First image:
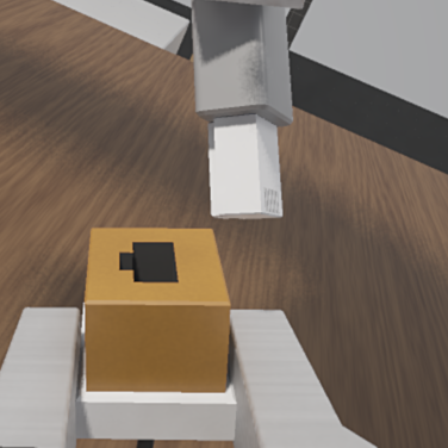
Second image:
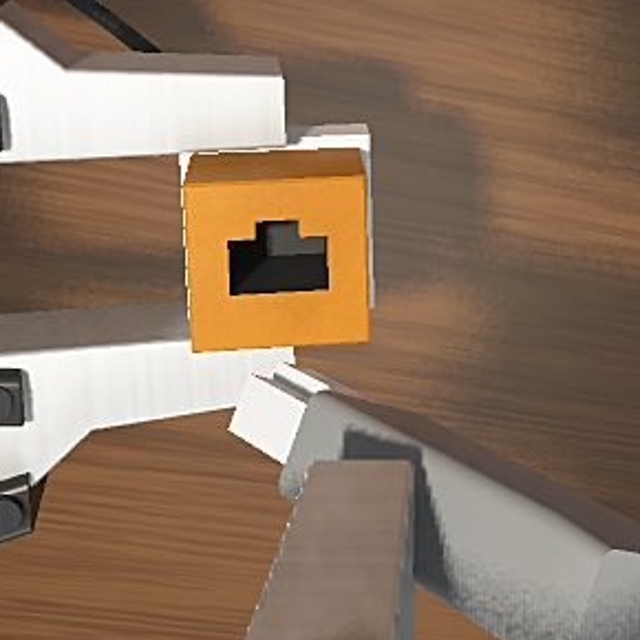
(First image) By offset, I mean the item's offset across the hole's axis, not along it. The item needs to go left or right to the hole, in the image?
Left
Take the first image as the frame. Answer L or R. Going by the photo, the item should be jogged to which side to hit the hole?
L
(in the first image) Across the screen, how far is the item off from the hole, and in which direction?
15 mm to the right
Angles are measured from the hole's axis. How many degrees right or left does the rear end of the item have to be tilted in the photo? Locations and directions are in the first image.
5° right.
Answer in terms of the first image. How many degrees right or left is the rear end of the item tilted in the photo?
5° left.
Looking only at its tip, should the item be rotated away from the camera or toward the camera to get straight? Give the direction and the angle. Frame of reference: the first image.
Away from the camera, 32°
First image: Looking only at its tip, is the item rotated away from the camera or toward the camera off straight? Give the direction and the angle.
Toward the camera, 32°
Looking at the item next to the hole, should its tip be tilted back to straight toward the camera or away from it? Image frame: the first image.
Its tip should be tilted back away from the camera.
